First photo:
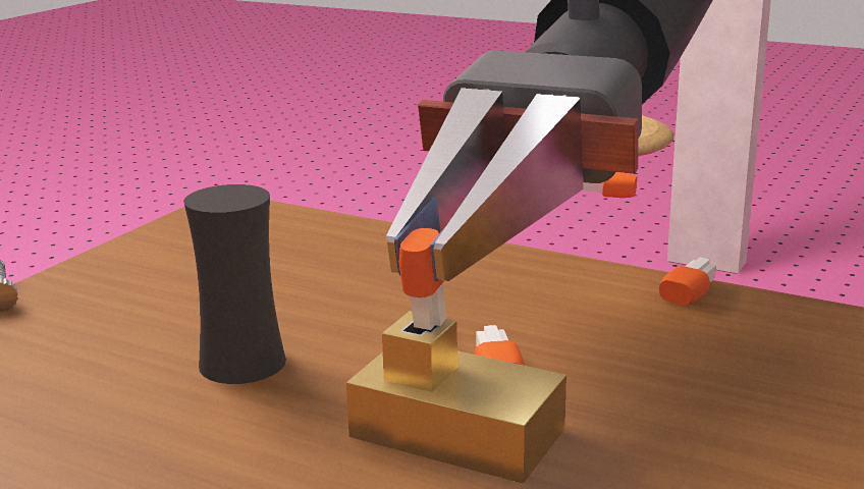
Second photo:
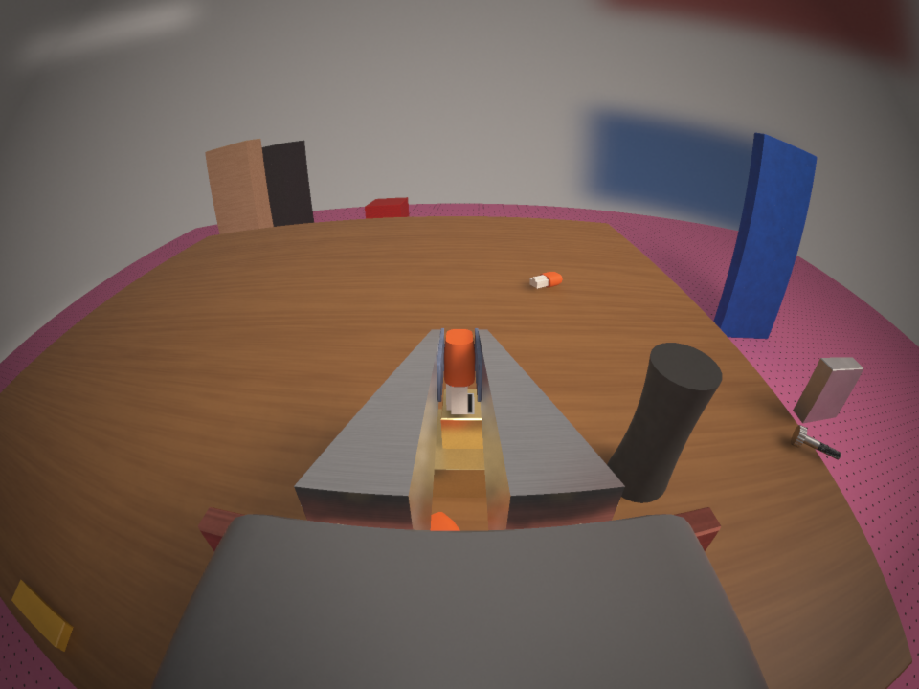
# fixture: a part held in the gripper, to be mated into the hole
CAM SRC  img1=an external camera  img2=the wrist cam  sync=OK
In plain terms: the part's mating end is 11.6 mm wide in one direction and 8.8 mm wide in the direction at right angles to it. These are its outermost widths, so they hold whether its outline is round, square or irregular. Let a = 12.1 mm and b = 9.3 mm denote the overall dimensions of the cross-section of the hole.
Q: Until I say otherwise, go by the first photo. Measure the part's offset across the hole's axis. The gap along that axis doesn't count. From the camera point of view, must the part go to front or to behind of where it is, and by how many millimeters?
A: To front, 2.3 mm
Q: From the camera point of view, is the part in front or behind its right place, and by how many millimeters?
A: Behind, 2.3 mm
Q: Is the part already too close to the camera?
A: No
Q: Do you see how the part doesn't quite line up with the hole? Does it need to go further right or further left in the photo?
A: It needs to go further left.
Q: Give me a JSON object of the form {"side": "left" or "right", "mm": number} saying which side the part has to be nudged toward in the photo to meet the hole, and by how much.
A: {"side": "left", "mm": 3.5}
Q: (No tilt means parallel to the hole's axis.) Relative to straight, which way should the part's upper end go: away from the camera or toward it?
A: Its upper end should go away from the camera.
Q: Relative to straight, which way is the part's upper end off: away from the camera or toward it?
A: Its upper end is off toward the camera.
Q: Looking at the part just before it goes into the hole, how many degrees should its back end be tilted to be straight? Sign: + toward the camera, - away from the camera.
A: -8°
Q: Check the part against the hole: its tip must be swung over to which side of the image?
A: Left
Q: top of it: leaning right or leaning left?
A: left
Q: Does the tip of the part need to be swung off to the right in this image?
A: No.
